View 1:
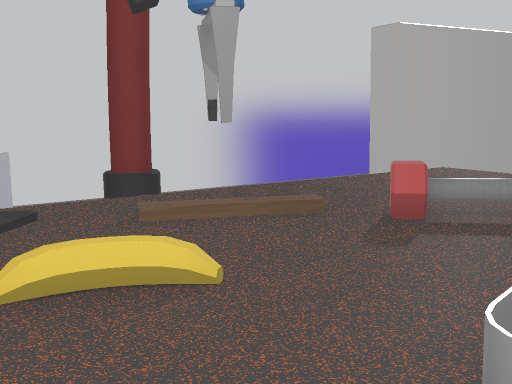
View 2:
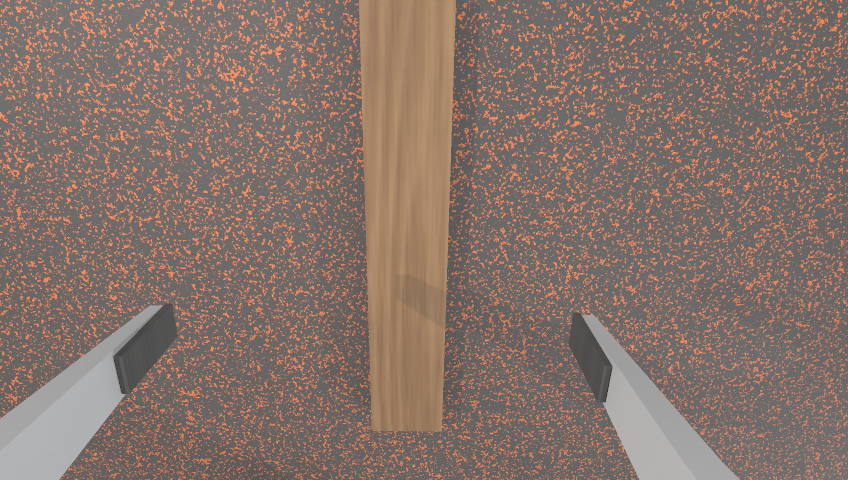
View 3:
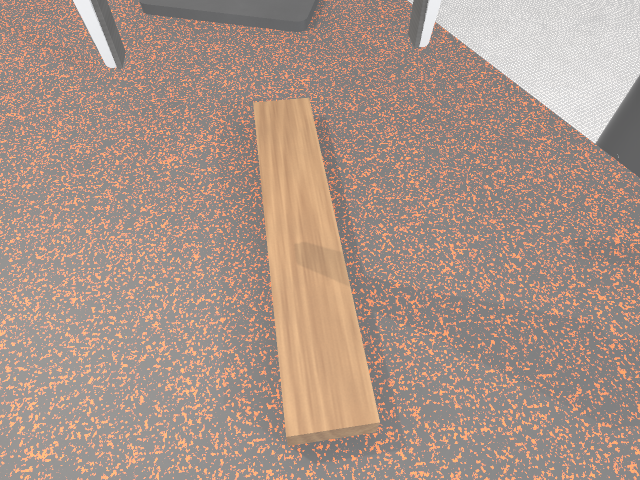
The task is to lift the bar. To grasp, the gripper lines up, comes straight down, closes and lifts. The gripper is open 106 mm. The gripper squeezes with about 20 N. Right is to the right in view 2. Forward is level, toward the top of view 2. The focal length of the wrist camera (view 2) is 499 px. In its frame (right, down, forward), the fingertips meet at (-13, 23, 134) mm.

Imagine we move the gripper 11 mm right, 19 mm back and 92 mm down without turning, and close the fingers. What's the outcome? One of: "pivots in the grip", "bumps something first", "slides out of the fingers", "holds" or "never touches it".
holds

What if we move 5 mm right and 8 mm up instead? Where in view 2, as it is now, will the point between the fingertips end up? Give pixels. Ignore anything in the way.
(390, 339)

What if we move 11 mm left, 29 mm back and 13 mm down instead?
(346, 381)

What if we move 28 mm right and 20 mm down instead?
(471, 289)

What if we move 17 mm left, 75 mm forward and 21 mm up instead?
(251, 14)
